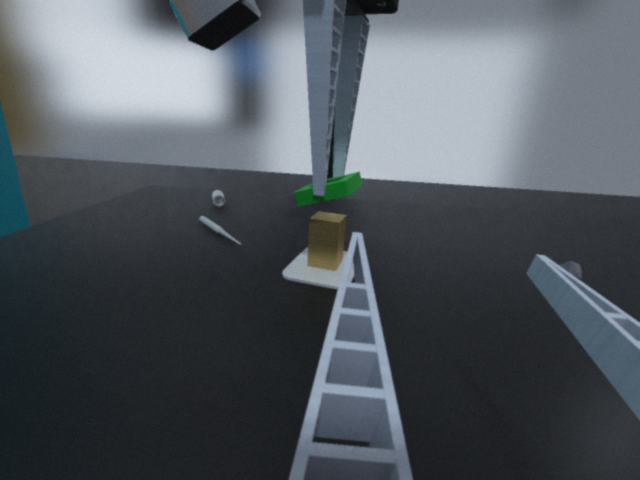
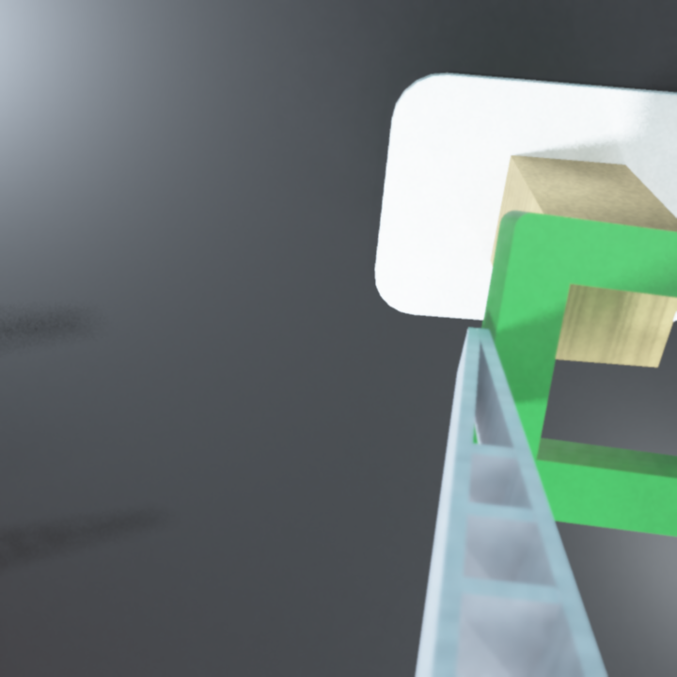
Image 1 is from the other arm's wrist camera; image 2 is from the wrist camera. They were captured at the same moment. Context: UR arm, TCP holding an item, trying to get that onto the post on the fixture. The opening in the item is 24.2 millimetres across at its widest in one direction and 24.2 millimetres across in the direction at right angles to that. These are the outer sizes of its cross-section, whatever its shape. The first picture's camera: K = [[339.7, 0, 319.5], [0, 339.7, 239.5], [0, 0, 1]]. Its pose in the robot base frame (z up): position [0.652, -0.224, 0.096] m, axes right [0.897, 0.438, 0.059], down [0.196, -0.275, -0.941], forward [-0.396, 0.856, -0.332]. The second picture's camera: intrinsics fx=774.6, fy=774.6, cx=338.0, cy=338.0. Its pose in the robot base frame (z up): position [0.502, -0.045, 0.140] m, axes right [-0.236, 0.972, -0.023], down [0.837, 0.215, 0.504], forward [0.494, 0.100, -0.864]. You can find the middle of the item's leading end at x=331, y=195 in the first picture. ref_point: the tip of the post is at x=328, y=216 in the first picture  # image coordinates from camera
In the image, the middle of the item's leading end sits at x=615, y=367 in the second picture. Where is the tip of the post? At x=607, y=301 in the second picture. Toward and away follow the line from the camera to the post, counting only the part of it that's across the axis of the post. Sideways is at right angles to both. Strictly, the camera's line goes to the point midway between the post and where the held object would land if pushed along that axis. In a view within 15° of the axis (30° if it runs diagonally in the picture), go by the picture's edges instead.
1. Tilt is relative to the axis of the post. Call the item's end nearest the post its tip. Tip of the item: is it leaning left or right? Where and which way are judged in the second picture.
Left.
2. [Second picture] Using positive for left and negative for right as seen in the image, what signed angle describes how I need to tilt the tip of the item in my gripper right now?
-11°
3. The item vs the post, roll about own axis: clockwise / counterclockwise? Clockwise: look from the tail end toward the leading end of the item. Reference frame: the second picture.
clockwise
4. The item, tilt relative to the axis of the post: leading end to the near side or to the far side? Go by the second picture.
far side
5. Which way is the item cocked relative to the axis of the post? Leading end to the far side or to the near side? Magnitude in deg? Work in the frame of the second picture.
far side, 16°
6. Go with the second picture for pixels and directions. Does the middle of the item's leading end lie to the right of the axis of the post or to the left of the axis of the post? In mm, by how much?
left, 3.7 mm
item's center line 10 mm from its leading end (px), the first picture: x=328, y=182
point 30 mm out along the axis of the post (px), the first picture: x=331, y=178
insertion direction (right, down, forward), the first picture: [-0.06, 0.94, 0.33]
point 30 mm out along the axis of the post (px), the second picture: x=671, y=407
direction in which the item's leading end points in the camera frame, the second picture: [0.01, -0.19, 0.98]
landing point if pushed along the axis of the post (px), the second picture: x=585, y=310
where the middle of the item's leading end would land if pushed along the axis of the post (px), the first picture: x=329, y=218
